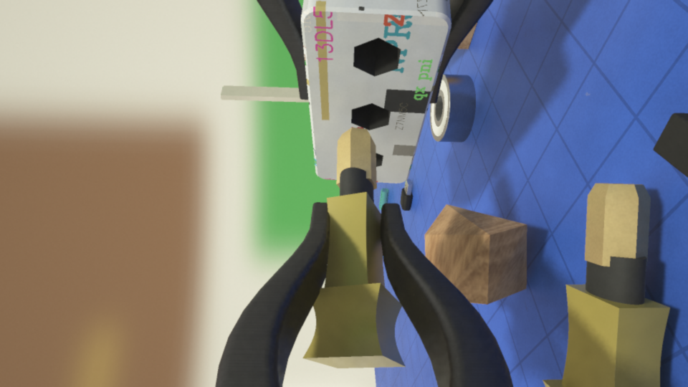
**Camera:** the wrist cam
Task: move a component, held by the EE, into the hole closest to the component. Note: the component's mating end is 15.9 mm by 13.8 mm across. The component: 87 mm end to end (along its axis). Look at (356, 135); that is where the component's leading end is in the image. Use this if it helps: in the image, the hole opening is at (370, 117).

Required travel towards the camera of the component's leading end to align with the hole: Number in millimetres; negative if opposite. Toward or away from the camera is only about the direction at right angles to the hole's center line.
0.5
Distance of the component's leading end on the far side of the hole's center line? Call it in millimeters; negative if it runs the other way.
0.5
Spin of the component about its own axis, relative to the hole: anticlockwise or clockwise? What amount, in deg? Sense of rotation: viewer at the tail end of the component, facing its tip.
19.7° anticlockwise
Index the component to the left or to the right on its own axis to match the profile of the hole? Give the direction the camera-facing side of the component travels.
right
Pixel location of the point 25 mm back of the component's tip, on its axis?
(356, 189)
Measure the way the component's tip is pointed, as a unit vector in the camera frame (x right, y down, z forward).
[0.01, -0.89, 0.46]
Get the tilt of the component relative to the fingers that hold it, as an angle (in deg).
34.6
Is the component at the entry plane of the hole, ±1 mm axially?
no
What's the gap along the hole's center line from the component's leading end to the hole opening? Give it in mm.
9.2 mm
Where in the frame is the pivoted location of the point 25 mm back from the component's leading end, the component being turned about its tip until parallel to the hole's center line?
(353, 189)
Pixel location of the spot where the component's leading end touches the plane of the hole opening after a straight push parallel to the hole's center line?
(357, 117)
